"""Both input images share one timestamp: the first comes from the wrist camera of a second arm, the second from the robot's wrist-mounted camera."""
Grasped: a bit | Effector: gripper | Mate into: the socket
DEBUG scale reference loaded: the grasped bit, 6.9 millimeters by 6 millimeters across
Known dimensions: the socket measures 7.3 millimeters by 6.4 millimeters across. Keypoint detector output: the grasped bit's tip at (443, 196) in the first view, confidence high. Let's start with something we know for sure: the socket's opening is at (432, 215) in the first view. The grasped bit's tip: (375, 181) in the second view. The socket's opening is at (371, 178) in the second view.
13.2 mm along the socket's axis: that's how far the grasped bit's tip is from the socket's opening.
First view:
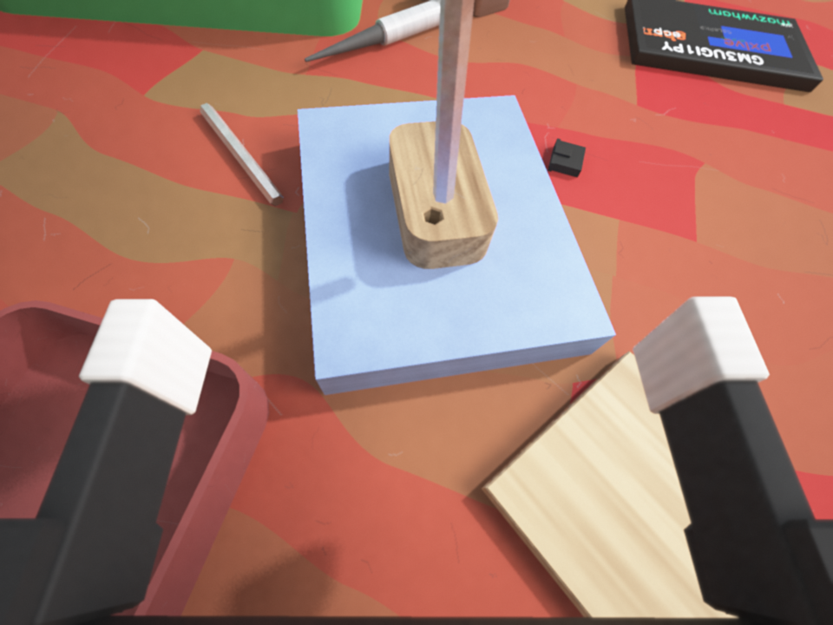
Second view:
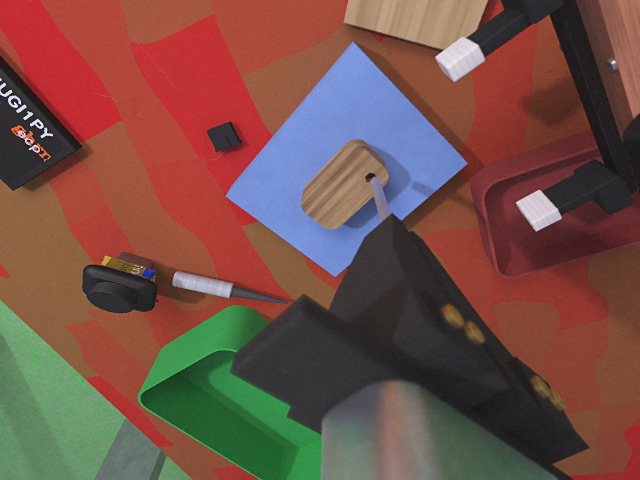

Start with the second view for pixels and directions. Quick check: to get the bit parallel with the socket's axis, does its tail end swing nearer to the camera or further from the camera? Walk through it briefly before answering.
Tip at (375, 181)
30 mm back along its center line: (382, 205)
If it were straight, that would be at (380, 203)
The difference has a component of 2.8 px further from the camera
At about 1.62 px/mm, that's 2.8 / 1.62 = 1.7 mm
Its tail end leans asin(1.7 / 30) = 3° that way, so its tip points nearer to the camera
Final answer: Nearer
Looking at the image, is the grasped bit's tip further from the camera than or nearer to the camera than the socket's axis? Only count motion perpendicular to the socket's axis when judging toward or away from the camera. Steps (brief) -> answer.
The second view: tip at (375, 181), socket at (371, 178)
The first view: tip at (443, 196), socket at (432, 215)
Let g be the gap along the axis, d the offset away from the second view's camera, and s the offset to the right in the second view
s ≈ 2.0 mm
In the second view it looks 2.4 mm out along the axis: 0.4 g + 0.92 d - 0.01 s = 2.4
In the first view it looks 6.4 mm out along the axis: 0.65 g + 0.21 d - 0.73 s = 6.4
Solving: g = 13.1 mm, d = -3.1 mm
Final answer: Nearer
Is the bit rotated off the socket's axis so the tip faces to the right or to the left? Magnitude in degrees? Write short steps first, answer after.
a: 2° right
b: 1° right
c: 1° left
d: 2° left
Tip at (375, 181)
30 mm back along its center line: (382, 205)
If it were straight, that would be at (380, 203)
The difference has a component of 1.8 px to the right
At about 1.84 px/mm, that's 1.8 / 1.84 = 1.0 mm
Its tail end leans asin(1.0 / 30) = 2° that way, so its tip points to the left
Final answer: d
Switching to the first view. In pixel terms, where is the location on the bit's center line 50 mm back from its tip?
(454, 34)
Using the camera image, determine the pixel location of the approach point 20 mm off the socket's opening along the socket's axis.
(438, 173)
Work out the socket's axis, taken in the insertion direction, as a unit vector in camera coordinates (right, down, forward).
[-0.06, 0.44, 0.89]
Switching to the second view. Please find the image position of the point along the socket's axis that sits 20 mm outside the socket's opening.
(373, 191)
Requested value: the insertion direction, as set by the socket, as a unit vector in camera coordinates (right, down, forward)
[0.01, -0.52, 0.85]
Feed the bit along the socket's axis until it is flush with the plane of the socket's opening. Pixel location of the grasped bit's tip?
(373, 173)
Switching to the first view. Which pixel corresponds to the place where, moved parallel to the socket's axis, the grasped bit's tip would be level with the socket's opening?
(438, 222)
